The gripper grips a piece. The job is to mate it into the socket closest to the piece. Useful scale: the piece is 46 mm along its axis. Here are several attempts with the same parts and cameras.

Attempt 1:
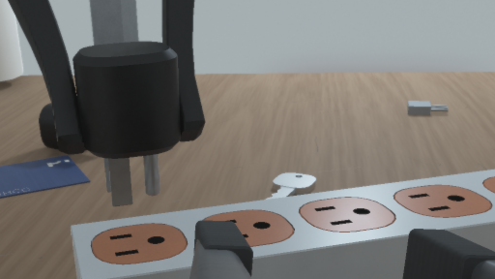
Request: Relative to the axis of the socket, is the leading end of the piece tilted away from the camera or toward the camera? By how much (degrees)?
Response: 0 degrees
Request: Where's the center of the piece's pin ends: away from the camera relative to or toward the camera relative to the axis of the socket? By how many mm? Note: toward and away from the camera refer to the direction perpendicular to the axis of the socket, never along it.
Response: 0.0 mm

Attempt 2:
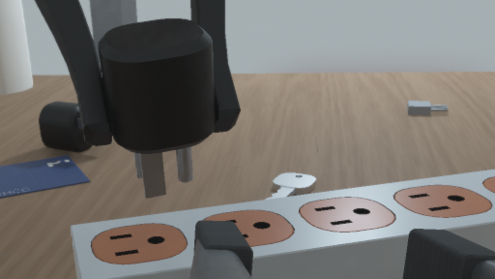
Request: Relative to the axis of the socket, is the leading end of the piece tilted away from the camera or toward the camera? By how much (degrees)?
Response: 9 degrees away
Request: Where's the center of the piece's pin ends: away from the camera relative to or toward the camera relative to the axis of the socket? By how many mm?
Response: 6.2 mm toward

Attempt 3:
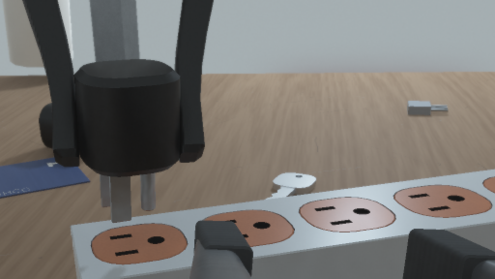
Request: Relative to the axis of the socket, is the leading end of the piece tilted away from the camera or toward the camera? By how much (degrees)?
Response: 1 degree away

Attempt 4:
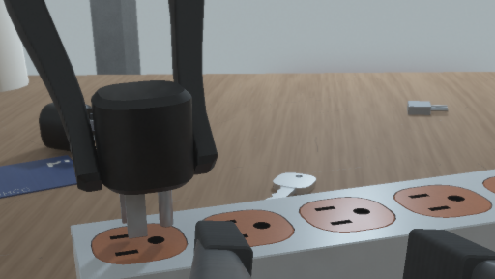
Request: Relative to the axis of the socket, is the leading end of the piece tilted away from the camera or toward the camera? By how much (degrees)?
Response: 0 degrees
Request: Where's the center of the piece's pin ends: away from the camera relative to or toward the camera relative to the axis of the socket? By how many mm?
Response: 2.3 mm away

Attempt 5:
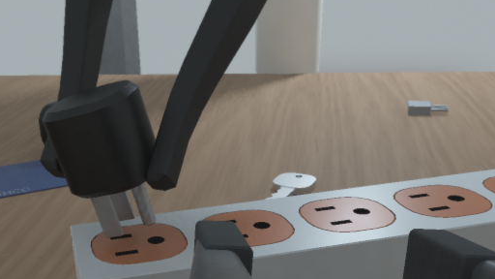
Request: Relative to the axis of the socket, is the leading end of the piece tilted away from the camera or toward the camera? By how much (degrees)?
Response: 2 degrees toward
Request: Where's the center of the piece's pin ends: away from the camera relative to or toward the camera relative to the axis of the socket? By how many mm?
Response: 5.7 mm away

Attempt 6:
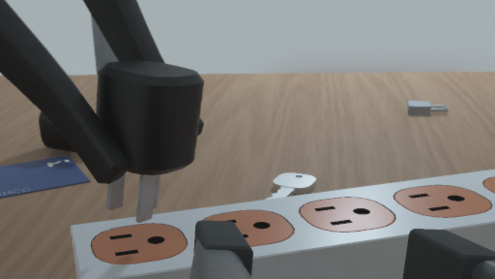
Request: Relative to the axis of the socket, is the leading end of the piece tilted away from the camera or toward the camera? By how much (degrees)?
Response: 1 degree toward
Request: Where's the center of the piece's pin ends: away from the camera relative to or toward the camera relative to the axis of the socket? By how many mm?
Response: 1.6 mm away

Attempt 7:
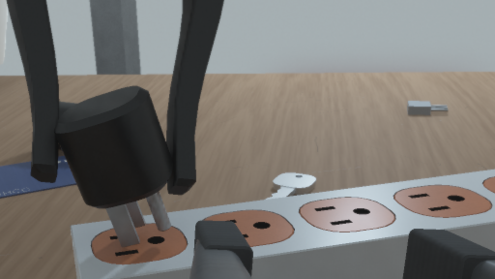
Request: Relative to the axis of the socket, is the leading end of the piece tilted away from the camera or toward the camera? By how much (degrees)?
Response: 0 degrees
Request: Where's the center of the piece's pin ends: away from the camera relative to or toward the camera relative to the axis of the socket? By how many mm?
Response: 1.7 mm away

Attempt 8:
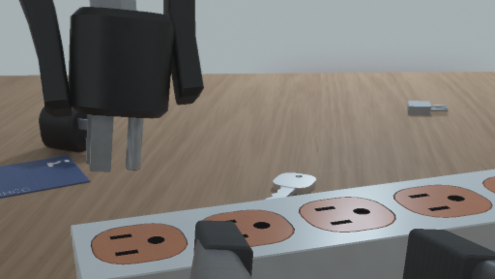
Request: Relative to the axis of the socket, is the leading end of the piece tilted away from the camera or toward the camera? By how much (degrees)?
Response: 10 degrees toward
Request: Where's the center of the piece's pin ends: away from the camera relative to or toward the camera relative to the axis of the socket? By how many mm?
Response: 1.7 mm toward
